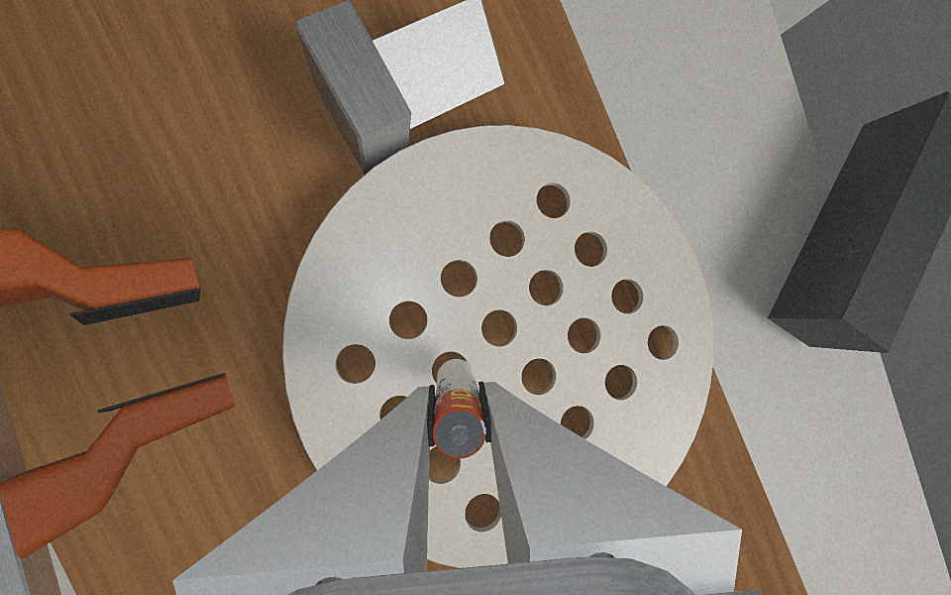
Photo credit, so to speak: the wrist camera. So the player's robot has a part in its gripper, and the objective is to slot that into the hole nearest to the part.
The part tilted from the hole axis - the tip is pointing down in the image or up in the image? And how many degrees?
Up, 9°
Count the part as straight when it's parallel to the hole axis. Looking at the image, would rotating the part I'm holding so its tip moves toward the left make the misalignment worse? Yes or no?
No
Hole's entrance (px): [450, 370]
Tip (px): [456, 377]
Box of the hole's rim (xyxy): [431, 351, 469, 389]
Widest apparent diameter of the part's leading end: 38 px
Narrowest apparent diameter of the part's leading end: 37 px
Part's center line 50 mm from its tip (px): [459, 434]
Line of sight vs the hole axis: 10°
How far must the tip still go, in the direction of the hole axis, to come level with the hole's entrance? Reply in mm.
Can't tell exactly from nearly end-on: about 0 to 18 mm. A look from the side would settle it.
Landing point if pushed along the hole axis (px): [451, 372]
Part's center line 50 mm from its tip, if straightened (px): [483, 403]
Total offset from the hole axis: 1 mm
